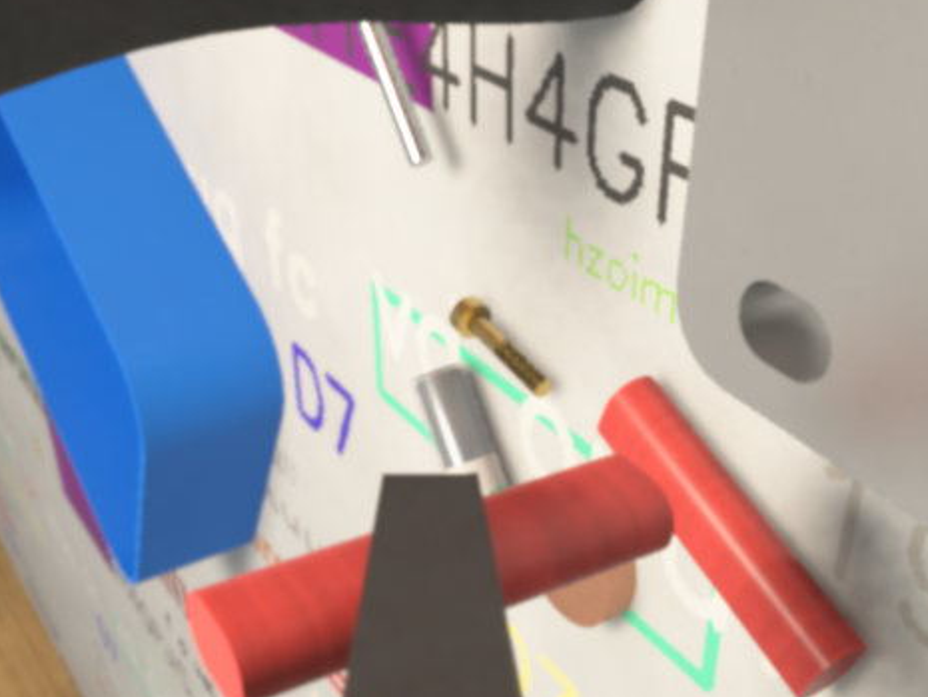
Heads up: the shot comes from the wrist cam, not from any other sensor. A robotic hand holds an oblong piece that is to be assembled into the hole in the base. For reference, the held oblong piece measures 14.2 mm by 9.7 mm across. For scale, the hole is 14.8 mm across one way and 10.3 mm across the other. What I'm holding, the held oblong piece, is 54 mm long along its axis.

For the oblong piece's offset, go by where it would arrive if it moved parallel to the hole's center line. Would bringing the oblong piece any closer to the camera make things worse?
No
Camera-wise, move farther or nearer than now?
Nearer
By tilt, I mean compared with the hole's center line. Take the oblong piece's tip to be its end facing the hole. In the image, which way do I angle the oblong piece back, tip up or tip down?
Tip up
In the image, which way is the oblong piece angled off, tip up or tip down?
Tip down
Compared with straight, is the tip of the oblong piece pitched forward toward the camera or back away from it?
The tip is pitched back away from the camera.
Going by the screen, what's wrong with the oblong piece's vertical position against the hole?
It's low
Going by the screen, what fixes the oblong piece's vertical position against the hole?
Bring it higher
